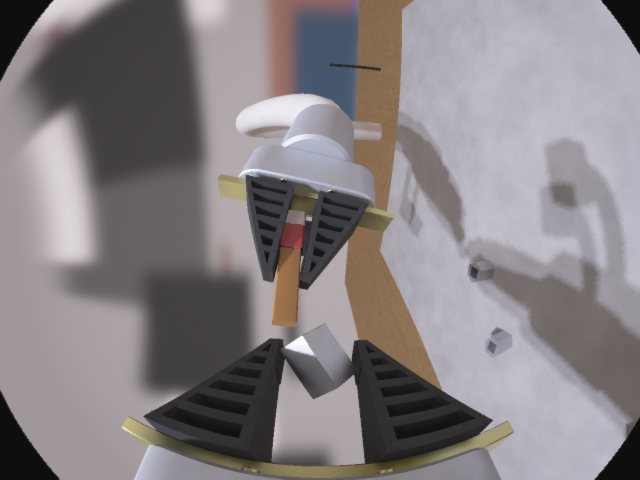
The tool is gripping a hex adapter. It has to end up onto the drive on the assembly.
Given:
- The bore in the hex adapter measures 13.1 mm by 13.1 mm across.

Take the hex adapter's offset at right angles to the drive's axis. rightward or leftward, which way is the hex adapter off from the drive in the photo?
rightward

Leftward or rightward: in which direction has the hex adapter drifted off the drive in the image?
Rightward

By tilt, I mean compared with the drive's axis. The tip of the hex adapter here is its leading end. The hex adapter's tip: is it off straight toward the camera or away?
Toward, by 3°.

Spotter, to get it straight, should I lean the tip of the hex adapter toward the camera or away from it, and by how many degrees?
Away from the camera, 3°

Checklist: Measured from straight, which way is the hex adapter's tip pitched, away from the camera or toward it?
The tip is pitched 3° toward the camera.

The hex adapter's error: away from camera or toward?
Toward the camera.

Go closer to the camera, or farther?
Farther.

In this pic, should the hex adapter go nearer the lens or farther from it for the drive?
Farther

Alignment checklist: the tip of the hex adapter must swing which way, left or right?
right
